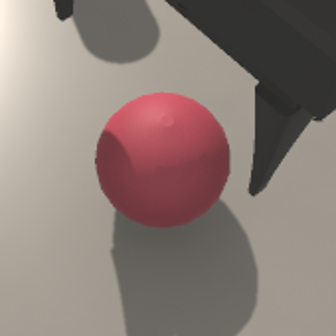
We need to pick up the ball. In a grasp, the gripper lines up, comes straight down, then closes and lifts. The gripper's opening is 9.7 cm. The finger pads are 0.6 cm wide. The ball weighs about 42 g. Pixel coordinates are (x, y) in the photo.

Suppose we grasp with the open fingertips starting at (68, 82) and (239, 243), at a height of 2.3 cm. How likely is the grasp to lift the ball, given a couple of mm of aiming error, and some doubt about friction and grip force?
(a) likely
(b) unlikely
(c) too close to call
a
